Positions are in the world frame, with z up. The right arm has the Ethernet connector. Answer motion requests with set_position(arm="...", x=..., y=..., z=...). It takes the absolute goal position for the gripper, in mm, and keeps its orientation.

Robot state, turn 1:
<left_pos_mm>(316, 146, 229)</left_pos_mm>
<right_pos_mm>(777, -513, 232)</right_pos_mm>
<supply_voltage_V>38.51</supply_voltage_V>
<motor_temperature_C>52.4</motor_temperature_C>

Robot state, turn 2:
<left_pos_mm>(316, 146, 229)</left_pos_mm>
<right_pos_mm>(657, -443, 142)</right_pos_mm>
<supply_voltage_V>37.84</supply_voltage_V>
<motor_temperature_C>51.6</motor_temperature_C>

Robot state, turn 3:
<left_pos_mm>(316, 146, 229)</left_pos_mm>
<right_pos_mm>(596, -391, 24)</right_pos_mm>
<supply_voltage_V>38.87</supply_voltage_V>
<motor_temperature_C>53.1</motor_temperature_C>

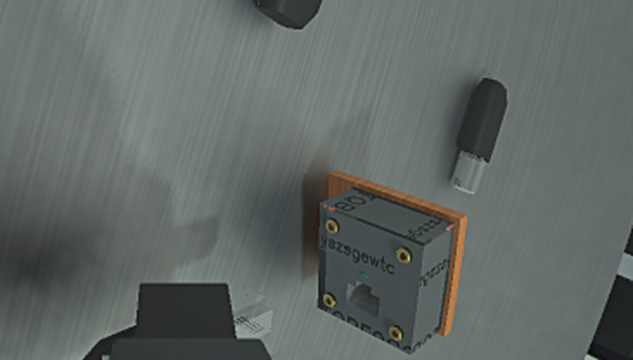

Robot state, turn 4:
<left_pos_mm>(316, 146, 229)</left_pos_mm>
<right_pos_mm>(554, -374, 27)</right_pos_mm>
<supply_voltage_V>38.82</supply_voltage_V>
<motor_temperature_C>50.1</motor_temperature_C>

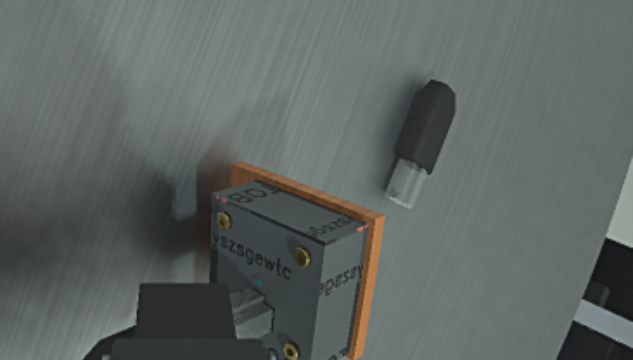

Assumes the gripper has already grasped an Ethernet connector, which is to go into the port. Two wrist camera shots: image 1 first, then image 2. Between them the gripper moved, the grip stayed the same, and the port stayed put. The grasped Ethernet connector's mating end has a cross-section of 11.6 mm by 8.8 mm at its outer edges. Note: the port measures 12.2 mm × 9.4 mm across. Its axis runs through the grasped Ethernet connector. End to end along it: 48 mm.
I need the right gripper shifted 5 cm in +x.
set_position(arm="right", x=604, y=-374, z=27)
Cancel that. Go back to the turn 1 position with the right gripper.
set_position(arm="right", x=777, y=-513, z=232)
